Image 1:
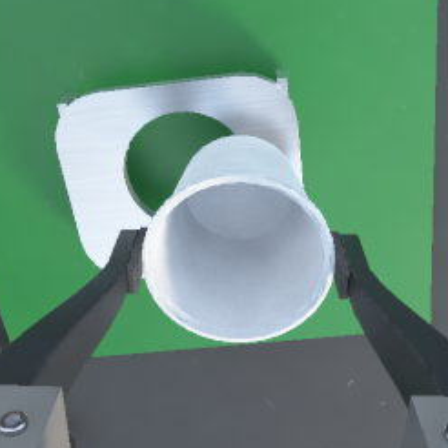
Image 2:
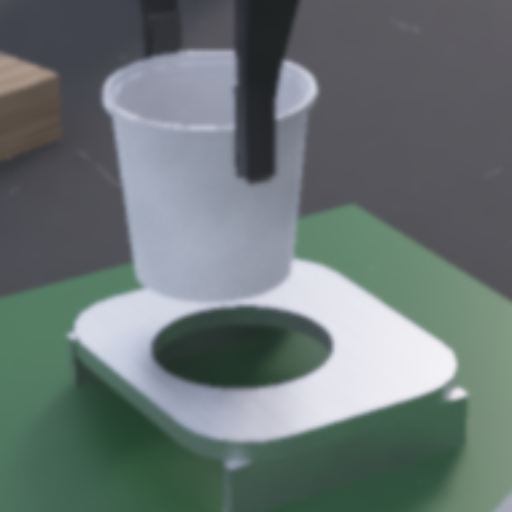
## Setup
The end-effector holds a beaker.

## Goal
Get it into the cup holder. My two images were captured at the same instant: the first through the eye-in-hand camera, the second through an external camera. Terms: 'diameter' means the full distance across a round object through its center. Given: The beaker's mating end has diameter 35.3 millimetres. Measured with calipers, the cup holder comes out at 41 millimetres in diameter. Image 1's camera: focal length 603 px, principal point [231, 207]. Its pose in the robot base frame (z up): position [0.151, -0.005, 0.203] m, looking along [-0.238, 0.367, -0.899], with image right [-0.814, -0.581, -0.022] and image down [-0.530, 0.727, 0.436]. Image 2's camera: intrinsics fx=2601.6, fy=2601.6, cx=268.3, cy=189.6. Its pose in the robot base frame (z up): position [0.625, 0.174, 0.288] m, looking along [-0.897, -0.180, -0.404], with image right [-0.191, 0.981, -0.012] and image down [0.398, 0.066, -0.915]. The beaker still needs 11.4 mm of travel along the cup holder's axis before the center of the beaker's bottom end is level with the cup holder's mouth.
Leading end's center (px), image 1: [239, 190]
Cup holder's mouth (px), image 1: [186, 172]
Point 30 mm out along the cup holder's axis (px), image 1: [177, 214]
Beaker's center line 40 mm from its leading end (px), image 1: [238, 257]
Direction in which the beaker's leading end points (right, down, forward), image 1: [0.02, -0.44, 0.90]
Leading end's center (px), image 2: [213, 268]
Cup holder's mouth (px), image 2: [242, 345]
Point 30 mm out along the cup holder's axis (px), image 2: [240, 222]
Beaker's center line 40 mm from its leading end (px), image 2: [210, 103]
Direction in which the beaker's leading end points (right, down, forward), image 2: [0.01, 0.91, 0.40]
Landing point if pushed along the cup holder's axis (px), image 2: [214, 313]
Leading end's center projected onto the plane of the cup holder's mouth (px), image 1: [240, 175]

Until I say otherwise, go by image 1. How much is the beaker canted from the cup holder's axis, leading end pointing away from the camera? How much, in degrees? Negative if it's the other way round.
0.0

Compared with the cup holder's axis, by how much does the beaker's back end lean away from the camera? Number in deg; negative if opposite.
0.0

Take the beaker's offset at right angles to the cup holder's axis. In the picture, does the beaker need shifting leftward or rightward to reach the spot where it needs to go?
It needs shifting leftward.
